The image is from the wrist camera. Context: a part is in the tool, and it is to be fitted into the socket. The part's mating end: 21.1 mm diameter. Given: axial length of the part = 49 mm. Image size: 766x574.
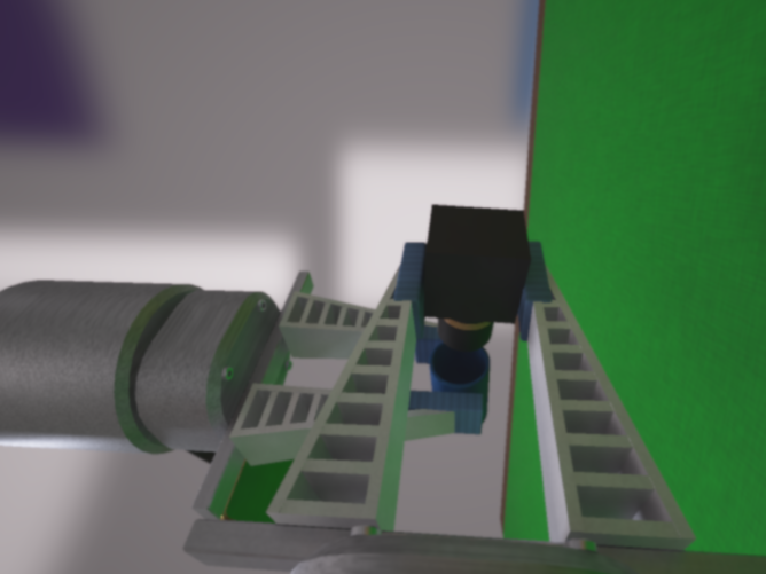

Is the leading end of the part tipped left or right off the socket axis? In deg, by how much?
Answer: left, 5.3°

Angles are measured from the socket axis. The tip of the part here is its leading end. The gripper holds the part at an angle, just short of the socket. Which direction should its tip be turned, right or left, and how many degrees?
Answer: Right, 5.3 degrees

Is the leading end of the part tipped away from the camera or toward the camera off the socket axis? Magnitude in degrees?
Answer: away, 0.5°

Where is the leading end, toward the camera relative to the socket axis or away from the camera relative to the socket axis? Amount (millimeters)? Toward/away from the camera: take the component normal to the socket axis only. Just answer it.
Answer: away, 5.2 mm

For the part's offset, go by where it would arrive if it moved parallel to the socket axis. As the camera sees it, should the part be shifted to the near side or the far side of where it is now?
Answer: the near side
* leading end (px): (464, 330)
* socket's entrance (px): (459, 360)
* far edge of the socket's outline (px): (459, 339)
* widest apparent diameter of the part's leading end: 52 px
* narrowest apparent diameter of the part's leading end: 40 px
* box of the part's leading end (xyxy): [438, 311, 490, 351]
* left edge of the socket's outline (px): (432, 360)
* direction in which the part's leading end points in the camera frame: [-0.03, 0.73, 0.68]
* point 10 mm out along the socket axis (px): (459, 345)
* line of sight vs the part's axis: 39.6°
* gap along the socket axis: 12.1 mm
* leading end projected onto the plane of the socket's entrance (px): (464, 350)
